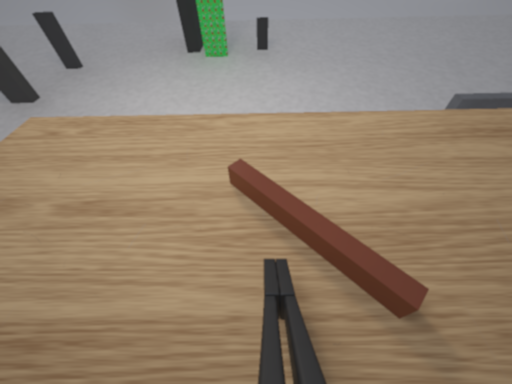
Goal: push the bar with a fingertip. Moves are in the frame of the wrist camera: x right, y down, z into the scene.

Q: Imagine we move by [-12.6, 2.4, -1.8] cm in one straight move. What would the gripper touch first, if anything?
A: Nothing

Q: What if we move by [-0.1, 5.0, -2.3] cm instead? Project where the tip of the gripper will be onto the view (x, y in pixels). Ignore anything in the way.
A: [276, 372]

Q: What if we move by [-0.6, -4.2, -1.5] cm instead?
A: [266, 207]
